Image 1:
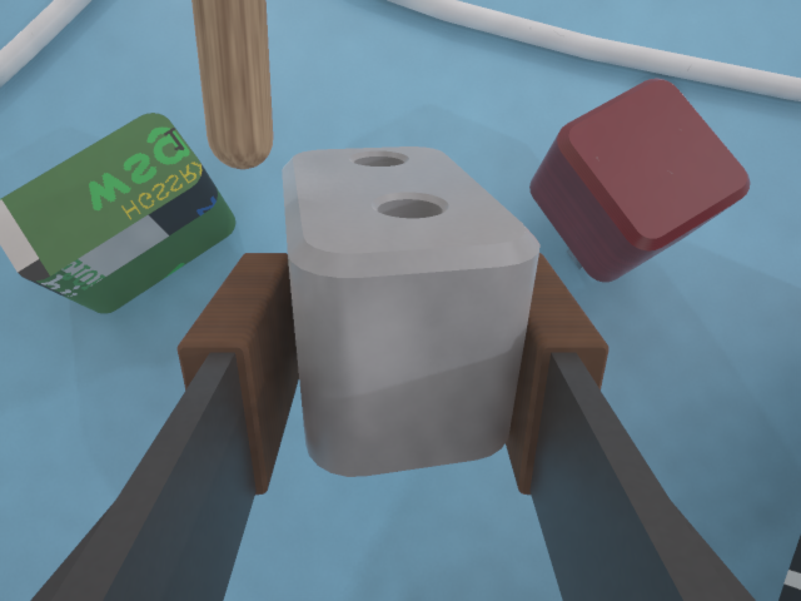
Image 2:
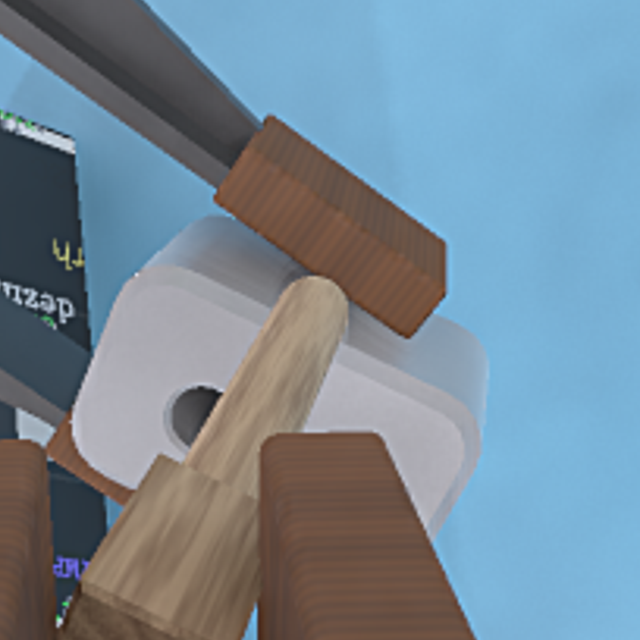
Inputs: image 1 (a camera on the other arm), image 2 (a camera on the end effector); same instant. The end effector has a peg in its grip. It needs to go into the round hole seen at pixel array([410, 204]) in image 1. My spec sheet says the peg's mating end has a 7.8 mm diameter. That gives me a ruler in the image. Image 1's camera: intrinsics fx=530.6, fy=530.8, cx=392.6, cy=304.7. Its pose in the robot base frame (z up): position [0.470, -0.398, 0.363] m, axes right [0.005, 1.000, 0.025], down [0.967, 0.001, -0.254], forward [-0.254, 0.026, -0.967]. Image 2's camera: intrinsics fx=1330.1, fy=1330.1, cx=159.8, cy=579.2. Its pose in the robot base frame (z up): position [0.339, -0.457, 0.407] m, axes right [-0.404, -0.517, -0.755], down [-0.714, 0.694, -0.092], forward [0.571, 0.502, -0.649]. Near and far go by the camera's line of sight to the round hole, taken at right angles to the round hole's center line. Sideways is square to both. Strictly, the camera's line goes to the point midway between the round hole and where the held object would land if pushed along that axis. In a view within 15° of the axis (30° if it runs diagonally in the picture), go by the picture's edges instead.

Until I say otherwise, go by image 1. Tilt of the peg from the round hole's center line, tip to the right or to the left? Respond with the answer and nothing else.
left
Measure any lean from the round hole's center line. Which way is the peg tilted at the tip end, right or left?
Left
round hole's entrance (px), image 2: (202, 421)
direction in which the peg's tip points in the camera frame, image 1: [-0.05, 0.87, 0.48]
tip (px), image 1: (243, 167)
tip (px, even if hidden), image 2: (317, 302)
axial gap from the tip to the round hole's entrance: 3.7 mm
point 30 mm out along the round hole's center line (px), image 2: (136, 524)
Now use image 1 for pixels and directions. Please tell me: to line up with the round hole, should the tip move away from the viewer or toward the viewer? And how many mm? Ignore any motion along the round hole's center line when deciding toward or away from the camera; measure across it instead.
4.8 mm toward
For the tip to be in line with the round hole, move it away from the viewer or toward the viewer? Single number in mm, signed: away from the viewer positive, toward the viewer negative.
-4.8
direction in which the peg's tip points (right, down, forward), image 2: [0.25, -0.48, 0.84]
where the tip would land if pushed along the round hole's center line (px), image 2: (322, 294)
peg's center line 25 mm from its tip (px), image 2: (276, 384)
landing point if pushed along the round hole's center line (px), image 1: (246, 196)
